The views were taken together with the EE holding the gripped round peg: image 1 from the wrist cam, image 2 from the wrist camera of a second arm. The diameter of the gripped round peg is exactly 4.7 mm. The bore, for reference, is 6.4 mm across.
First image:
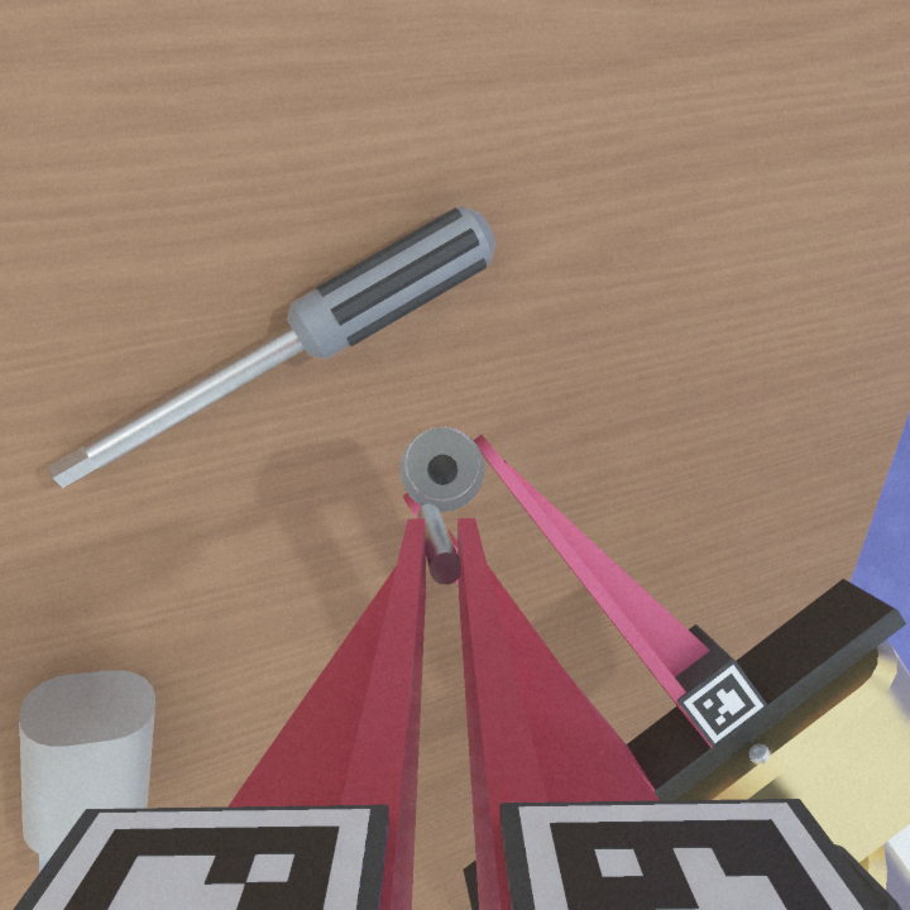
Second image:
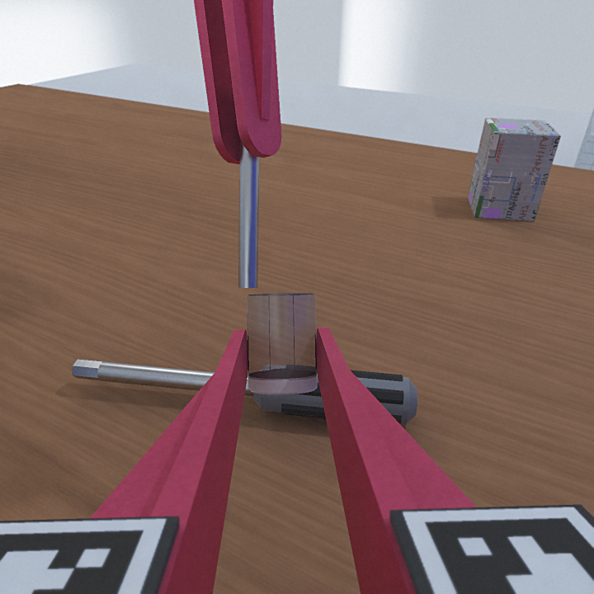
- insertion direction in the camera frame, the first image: [-0.01, -0.05, 1.00]

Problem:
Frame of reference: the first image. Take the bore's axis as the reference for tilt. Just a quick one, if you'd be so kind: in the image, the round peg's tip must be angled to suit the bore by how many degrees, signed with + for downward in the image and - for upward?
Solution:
+2°

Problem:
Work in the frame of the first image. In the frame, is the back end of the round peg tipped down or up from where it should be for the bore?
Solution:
down

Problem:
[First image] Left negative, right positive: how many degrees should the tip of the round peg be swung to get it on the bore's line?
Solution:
4°

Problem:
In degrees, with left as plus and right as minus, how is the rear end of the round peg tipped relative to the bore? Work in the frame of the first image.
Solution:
-4°
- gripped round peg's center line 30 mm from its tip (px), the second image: (249, 162)
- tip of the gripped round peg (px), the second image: (248, 287)
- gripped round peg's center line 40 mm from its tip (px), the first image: (442, 557)

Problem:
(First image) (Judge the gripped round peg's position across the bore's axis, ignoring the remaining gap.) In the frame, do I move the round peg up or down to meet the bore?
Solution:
up
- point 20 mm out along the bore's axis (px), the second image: (279, 216)
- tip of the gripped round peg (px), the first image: (428, 515)
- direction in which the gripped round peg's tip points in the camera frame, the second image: [-0.01, 1.00, 0.05]

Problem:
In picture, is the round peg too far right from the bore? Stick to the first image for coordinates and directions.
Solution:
No

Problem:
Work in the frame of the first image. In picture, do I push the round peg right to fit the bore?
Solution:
Yes
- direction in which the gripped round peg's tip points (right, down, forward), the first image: [-0.08, -0.09, 0.99]
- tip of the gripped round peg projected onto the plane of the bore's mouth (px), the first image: (428, 514)
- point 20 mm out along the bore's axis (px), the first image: (442, 477)
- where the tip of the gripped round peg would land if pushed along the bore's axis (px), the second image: (248, 294)
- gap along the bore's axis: 1.7 mm
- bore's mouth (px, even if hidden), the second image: (281, 294)
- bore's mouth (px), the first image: (442, 469)

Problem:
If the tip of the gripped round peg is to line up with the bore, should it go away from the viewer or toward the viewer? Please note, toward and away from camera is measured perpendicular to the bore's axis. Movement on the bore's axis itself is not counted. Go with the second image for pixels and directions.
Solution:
away

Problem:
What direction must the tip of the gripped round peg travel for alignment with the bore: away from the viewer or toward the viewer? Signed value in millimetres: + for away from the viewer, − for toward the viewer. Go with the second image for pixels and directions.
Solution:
5.2
